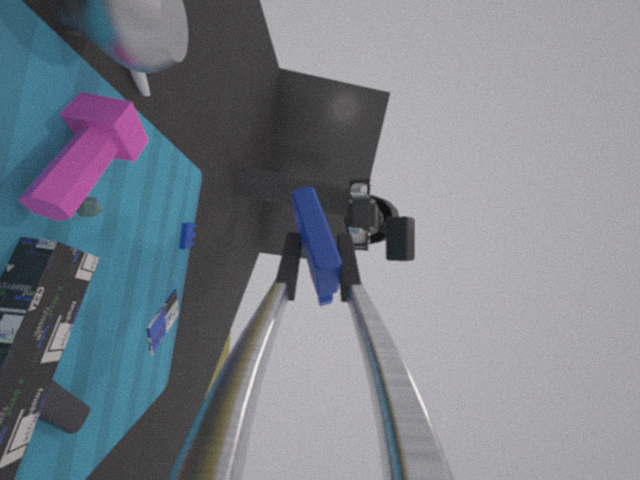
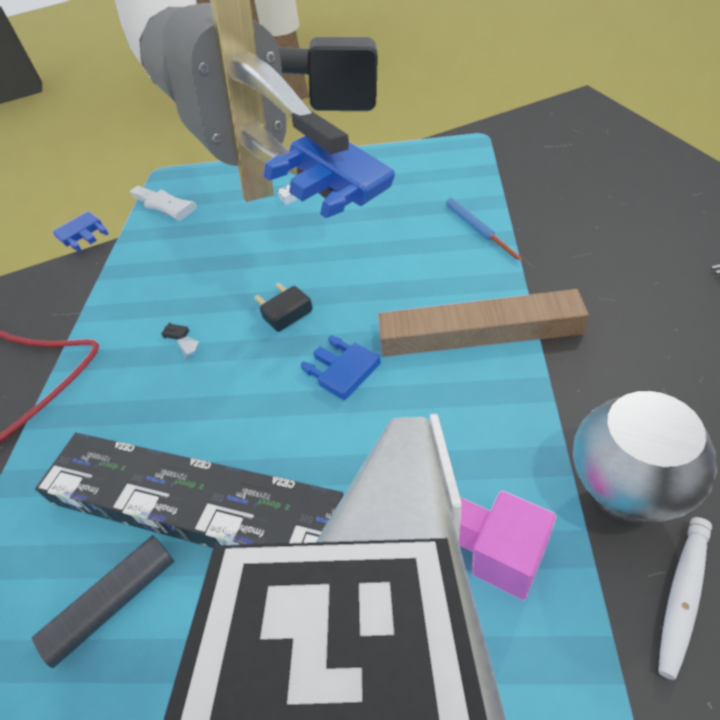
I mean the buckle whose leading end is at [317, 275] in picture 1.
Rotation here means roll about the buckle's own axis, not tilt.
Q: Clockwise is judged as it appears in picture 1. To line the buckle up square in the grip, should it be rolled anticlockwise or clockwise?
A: clockwise
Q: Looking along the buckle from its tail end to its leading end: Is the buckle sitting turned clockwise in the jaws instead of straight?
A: no
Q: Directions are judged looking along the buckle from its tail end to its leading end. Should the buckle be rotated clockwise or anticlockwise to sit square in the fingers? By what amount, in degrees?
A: clockwise, 17°
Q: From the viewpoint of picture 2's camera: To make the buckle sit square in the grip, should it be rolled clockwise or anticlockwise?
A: anticlockwise
